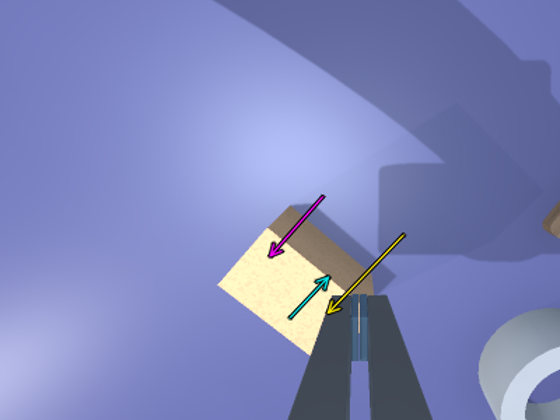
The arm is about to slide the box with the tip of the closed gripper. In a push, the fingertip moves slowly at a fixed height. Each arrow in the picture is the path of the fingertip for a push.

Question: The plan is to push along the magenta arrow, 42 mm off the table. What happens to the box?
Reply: It slides, and turns counterclockwise by about 35° (seen from above).
